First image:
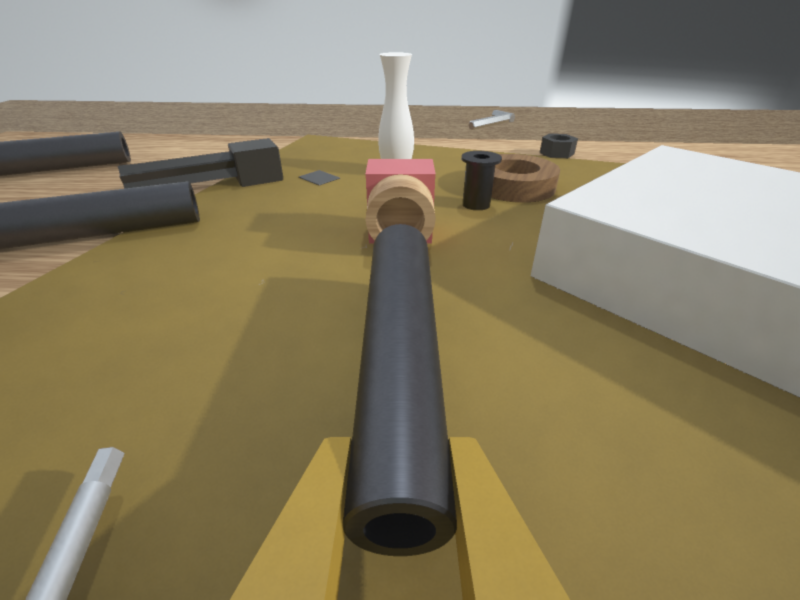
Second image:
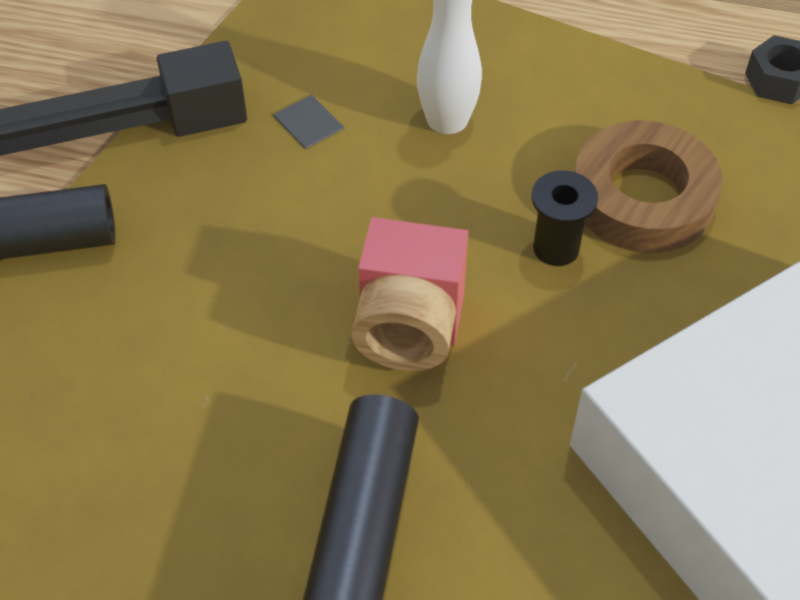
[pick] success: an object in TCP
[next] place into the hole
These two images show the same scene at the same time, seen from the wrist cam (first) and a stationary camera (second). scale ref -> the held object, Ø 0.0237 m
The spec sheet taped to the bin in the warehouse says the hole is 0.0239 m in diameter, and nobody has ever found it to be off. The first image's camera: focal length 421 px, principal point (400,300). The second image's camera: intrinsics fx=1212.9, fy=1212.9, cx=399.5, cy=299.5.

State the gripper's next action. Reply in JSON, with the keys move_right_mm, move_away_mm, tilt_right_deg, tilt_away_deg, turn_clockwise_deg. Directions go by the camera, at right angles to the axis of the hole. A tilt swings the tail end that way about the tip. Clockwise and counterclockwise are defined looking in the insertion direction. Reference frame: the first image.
{"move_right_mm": 0.0, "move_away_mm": 0.1, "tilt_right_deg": 0, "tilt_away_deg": 0, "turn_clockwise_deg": 0}
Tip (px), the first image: (400,249)
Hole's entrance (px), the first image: (400,220)
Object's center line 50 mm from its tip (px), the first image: (400,320)
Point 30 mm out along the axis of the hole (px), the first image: (400,250)
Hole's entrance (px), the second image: (399,342)
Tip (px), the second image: (384,414)
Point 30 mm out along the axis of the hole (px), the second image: (383,416)
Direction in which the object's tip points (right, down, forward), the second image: [0.18, -0.79, 0.58]
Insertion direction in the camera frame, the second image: [0.18, -0.79, 0.58]
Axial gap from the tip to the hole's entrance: 29.3 mm
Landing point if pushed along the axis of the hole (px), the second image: (399,342)
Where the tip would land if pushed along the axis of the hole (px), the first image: (400,220)
